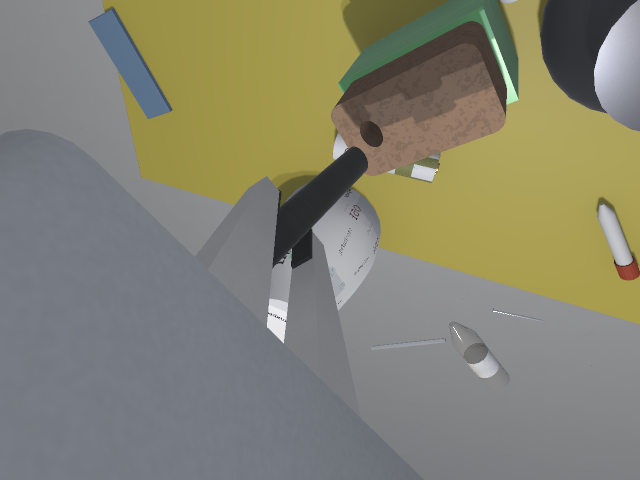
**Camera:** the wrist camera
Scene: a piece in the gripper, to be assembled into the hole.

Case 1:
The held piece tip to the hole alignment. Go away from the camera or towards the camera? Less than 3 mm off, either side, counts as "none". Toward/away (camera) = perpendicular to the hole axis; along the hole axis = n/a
none
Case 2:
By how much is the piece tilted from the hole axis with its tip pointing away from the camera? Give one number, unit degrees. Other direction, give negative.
7
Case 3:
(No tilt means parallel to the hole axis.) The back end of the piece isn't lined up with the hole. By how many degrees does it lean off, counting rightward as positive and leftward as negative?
-9°
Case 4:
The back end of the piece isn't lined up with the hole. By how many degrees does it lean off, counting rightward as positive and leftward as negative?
-9°
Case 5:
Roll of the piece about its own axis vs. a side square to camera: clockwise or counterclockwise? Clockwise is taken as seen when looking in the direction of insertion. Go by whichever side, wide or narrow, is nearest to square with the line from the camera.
clockwise
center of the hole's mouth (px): (371, 134)
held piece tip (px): (357, 159)
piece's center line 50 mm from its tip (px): (307, 207)
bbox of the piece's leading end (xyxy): [347, 146, 368, 173]
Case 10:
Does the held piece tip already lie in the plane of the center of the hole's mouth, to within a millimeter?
no
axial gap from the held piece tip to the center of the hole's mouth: 26 mm
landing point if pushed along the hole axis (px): (371, 132)
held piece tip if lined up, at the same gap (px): (357, 161)
